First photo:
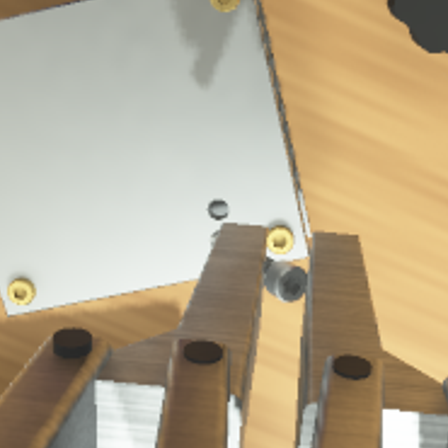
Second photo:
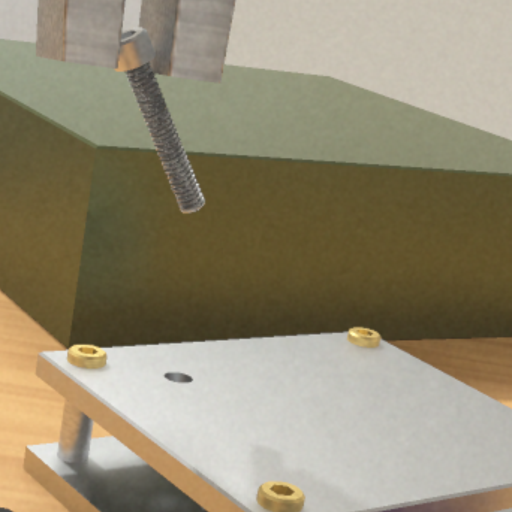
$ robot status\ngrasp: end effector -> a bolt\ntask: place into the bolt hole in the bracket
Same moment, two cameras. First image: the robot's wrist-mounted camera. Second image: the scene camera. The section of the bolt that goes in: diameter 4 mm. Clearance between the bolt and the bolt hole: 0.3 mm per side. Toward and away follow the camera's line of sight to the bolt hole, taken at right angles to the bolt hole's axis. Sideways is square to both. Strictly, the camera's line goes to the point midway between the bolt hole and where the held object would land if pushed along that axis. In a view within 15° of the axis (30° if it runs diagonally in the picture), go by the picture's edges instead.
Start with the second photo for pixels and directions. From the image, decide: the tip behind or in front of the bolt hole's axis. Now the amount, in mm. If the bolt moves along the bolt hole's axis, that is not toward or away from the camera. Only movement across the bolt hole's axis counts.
2.7 mm in front
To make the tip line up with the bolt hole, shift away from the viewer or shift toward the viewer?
away
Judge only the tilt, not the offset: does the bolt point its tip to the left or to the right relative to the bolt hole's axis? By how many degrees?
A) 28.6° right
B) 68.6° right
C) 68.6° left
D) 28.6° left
A
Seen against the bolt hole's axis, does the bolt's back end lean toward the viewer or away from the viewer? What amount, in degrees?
12.7° toward
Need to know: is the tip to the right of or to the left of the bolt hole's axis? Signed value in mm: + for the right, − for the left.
-2.1
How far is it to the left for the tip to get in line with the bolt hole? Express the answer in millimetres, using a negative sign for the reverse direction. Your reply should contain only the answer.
-2.1
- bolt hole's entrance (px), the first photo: (218, 209)
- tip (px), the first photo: (218, 239)
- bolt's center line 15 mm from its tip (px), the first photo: (256, 263)
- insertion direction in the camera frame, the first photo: [0.05, -0.34, 0.94]
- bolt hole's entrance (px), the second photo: (178, 377)
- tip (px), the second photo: (193, 206)
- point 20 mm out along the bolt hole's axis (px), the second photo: (198, 256)
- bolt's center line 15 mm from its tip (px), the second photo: (156, 115)
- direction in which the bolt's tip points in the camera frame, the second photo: [0.31, 0.82, 0.49]
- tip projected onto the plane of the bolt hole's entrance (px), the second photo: (164, 381)
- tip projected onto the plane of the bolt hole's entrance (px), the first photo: (232, 202)
